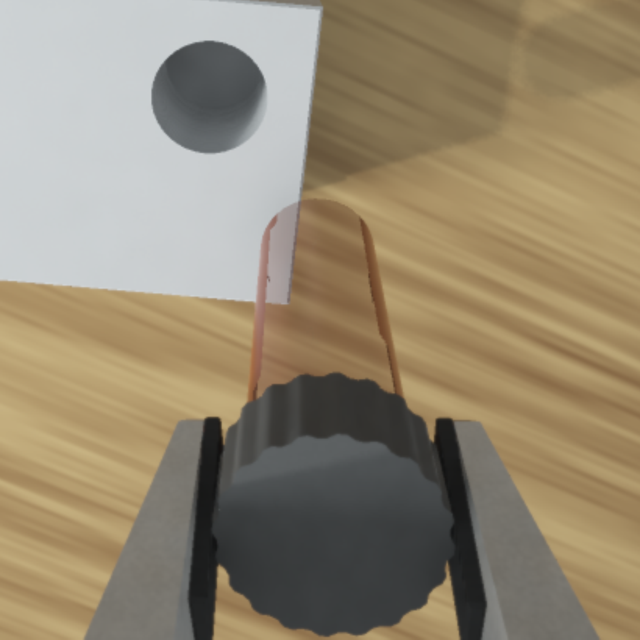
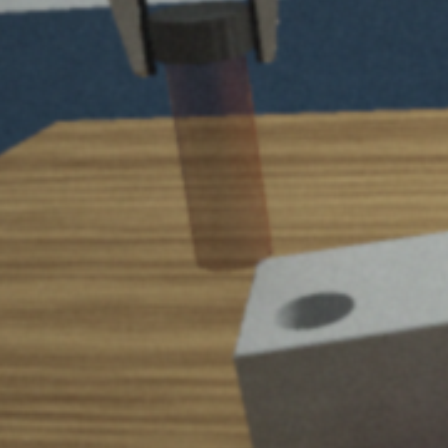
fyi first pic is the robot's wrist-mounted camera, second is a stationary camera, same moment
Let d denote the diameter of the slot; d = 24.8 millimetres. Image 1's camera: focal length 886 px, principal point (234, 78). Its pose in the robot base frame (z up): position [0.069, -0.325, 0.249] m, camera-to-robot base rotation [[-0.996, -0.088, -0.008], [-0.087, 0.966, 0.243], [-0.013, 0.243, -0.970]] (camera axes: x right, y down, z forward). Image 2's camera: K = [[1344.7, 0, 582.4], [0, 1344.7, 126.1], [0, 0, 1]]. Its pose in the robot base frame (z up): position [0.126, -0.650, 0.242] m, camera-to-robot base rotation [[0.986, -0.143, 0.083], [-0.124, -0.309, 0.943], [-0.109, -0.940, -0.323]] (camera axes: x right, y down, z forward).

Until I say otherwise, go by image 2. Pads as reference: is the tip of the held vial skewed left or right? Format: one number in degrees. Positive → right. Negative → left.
0
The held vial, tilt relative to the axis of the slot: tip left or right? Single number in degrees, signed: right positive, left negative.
-3
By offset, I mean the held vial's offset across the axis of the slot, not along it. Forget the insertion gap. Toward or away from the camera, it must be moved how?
Toward the camera
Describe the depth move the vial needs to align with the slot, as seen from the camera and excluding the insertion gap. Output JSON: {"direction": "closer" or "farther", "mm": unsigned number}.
{"direction": "closer", "mm": 32.2}
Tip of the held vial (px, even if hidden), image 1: (317, 249)
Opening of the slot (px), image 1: (209, 98)
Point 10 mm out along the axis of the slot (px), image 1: (207, 111)
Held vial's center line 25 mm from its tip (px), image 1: (320, 309)
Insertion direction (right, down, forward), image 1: [0.01, -0.24, 0.97]
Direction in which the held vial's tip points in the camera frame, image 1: [0.07, -0.25, 0.97]
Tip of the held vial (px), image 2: (235, 258)
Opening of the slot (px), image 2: (314, 310)
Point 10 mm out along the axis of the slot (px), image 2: (308, 280)
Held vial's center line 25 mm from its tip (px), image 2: (224, 185)
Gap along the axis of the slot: 9.0 mm
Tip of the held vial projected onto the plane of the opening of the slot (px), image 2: (240, 284)
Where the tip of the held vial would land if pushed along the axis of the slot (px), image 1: (313, 231)
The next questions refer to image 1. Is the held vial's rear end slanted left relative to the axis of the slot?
Yes
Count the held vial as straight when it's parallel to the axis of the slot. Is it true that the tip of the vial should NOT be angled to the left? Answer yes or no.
no
